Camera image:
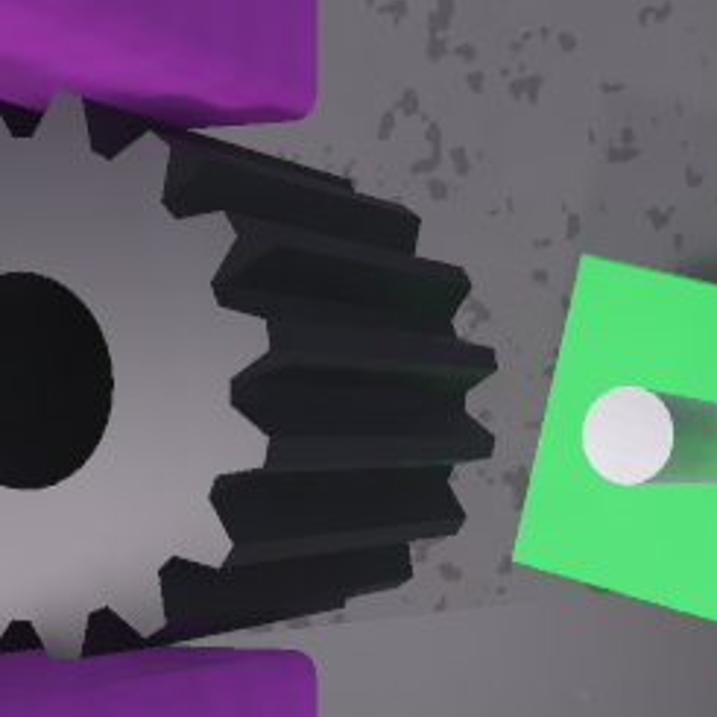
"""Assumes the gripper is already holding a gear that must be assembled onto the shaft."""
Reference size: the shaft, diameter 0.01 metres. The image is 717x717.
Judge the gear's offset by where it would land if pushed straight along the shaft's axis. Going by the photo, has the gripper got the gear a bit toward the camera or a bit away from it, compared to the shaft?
A bit away from the camera, 1 mm.
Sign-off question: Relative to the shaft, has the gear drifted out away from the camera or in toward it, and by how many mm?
Out away from the camera, 1 mm
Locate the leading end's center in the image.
(301, 394)
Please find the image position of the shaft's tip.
(627, 435)
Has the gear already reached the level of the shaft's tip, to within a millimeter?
no
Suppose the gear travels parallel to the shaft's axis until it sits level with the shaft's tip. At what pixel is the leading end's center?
(618, 428)
